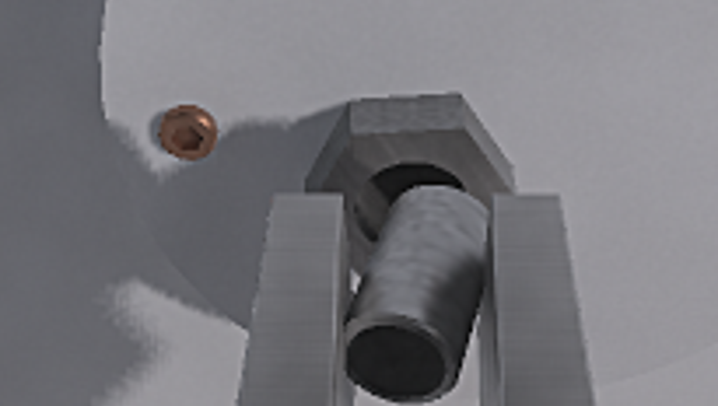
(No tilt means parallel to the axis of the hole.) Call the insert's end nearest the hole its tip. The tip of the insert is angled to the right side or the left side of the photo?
It is angled to the right side.

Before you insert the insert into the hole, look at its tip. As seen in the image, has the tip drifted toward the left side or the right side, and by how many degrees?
The right side, 17 degrees

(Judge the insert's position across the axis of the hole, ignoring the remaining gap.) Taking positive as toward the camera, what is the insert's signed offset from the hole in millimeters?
+4.0 mm

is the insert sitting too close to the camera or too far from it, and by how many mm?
too close to the camera, 4.0 mm

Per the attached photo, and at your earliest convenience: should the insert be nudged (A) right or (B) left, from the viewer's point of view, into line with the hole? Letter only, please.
B

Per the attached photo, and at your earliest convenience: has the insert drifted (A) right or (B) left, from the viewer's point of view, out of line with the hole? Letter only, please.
A
